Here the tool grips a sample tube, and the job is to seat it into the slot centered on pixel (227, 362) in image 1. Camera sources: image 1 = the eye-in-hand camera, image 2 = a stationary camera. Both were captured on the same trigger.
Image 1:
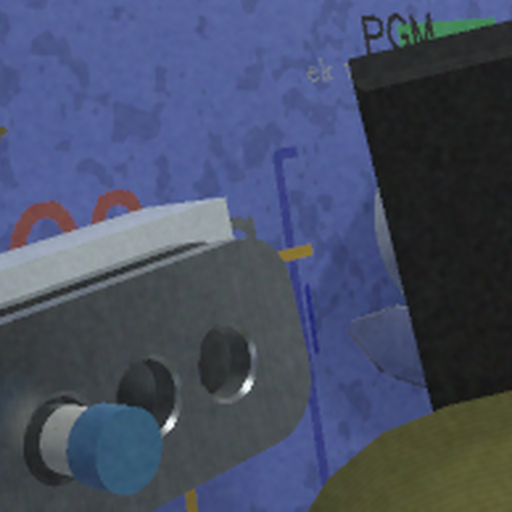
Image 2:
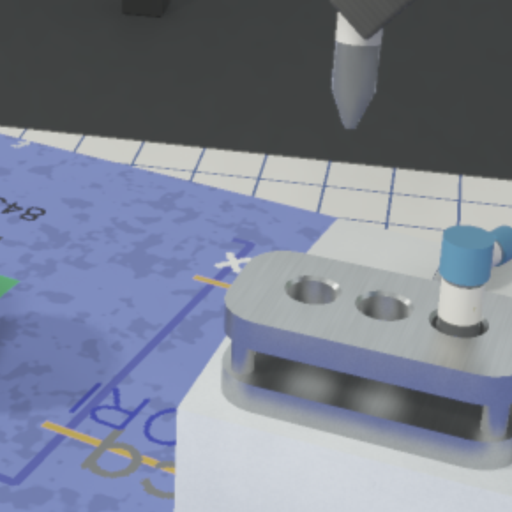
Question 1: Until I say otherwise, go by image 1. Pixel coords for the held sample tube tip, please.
x=353, y=328
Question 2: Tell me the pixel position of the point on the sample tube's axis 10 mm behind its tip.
x=408, y=344
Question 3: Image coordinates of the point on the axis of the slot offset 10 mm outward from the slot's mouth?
x=263, y=364
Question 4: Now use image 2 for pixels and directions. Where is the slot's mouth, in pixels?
x=312, y=289
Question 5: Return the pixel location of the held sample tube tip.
x=349, y=127
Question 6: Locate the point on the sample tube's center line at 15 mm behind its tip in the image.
x=357, y=52
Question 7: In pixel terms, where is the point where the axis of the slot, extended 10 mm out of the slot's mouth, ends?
x=315, y=248
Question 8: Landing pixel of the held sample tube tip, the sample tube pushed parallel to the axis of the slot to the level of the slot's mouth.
x=334, y=315
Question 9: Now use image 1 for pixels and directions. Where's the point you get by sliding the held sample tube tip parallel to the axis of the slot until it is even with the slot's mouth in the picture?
x=182, y=325
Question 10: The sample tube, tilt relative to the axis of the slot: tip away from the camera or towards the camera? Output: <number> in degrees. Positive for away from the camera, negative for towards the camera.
-5
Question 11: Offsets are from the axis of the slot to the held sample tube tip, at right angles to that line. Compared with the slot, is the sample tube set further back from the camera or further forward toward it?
Further forward
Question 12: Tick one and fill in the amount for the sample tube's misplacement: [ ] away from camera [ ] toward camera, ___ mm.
Toward camera, 9.4 mm
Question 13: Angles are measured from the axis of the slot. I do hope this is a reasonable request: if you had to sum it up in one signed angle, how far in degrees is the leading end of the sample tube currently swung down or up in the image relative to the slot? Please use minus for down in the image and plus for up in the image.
+10°
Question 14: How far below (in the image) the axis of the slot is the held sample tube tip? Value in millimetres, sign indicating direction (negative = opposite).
-5.2
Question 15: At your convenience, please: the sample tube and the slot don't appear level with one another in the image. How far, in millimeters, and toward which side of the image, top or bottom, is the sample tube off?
Toward the top, 5.2 mm
